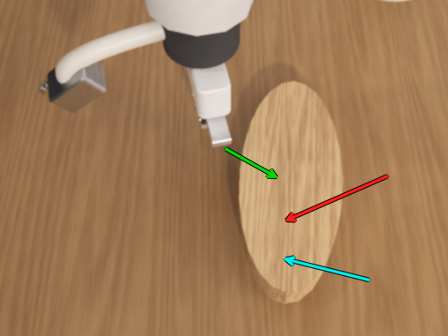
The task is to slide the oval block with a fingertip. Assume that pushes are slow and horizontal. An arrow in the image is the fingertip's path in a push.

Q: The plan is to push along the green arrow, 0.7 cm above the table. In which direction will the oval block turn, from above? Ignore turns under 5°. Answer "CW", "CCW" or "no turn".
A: no turn
